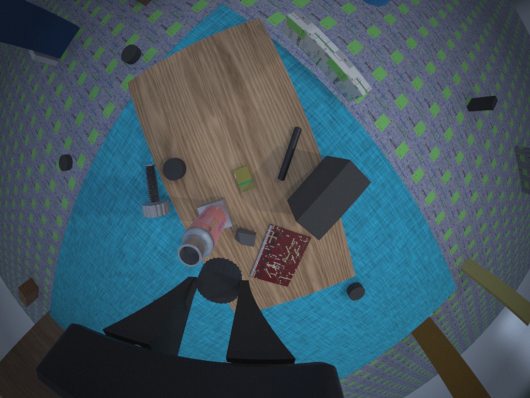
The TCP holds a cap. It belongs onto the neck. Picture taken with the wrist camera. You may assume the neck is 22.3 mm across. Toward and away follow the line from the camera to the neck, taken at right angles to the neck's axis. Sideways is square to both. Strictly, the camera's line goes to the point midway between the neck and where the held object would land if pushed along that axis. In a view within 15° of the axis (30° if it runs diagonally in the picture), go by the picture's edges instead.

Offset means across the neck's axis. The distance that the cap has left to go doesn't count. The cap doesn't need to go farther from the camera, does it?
Yes, it does.
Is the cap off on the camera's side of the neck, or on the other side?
the camera's side
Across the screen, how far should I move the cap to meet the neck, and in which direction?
28.6 mm to the left
